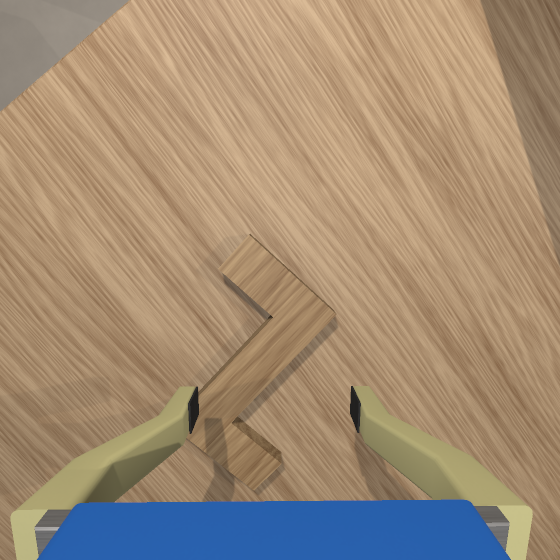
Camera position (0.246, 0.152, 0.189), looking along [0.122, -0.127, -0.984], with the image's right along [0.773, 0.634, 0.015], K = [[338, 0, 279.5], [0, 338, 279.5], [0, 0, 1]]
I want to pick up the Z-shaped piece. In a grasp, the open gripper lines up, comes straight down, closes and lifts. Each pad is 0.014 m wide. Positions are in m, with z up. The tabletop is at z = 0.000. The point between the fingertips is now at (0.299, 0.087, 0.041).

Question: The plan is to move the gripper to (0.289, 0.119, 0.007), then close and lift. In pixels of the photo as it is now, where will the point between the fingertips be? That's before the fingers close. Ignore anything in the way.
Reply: (297, 315)

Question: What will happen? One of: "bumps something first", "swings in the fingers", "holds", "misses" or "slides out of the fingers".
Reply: holds

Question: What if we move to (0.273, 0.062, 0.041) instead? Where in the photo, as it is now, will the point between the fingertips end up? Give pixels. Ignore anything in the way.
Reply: (198, 405)
